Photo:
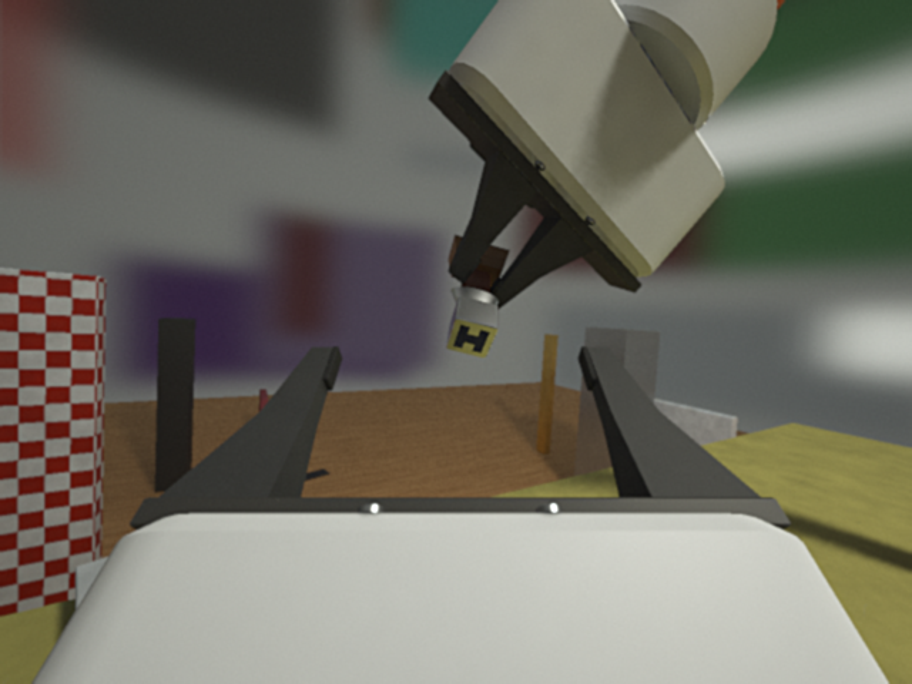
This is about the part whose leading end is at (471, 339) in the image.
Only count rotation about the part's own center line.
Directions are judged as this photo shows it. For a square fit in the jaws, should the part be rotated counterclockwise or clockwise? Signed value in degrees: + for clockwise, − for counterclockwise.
+27
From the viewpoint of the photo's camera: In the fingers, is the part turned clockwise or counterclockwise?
counterclockwise
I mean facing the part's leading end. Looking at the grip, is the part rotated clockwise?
no
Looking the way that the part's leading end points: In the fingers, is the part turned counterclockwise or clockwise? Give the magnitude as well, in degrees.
clockwise, 27 degrees
